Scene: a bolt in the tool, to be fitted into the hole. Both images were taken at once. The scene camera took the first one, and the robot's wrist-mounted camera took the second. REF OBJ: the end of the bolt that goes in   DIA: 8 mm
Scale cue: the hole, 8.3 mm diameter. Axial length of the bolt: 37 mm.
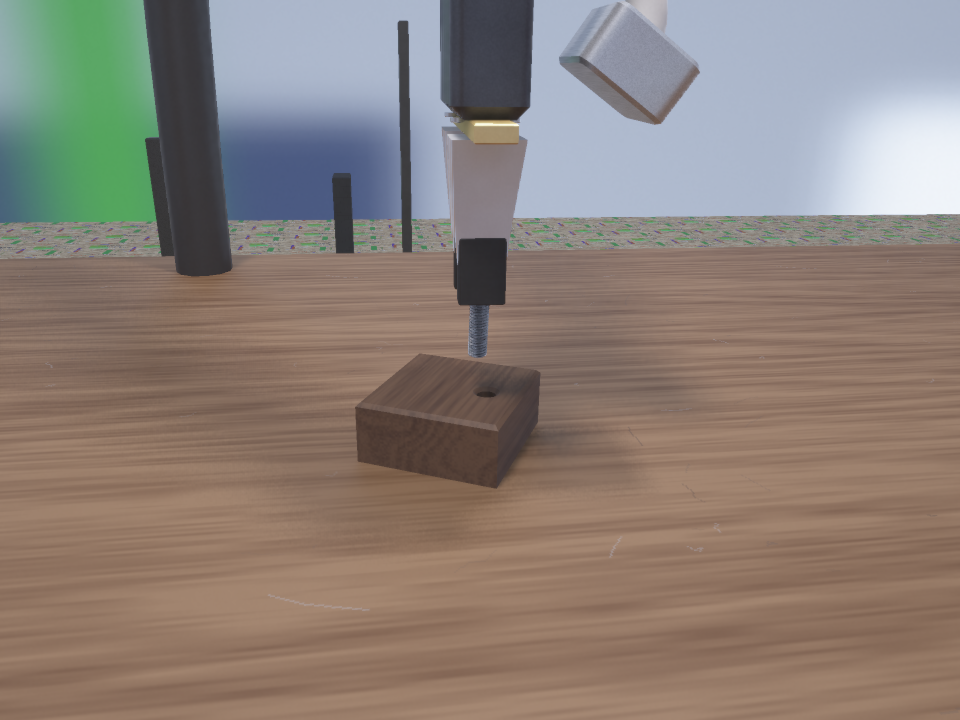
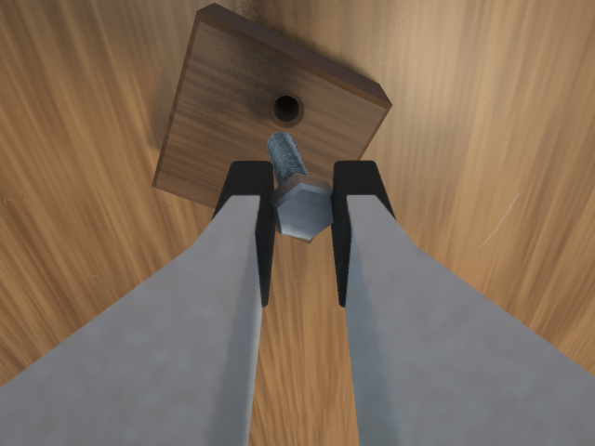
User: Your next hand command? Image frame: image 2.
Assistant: Swing the bolt's back end 11° left, pivoting on its tip. Move the bolt 4.2 mm toward the camera. Then push it straight in.
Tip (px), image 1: (477, 353)
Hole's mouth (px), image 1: (486, 391)
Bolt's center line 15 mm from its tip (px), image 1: (478, 321)
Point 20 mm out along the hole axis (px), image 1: (487, 347)
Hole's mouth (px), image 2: (286, 110)
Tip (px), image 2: (280, 144)
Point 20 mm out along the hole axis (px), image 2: (283, 134)
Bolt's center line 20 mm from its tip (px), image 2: (292, 176)
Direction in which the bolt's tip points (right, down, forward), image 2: [-0.17, -0.56, 0.81]
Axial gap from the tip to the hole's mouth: 17.0 mm
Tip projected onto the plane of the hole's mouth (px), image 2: (283, 123)
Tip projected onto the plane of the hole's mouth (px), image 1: (476, 391)
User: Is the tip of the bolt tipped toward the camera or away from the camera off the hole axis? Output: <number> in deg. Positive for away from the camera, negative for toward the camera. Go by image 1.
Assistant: 11
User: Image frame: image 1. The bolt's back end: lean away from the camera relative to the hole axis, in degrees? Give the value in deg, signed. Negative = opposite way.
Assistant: -11
